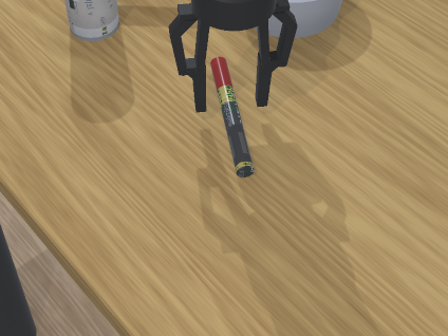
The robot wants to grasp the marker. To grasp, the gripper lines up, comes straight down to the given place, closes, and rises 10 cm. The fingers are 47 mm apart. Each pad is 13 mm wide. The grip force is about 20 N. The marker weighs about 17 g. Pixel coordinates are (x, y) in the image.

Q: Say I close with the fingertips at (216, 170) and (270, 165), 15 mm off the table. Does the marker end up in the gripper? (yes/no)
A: no
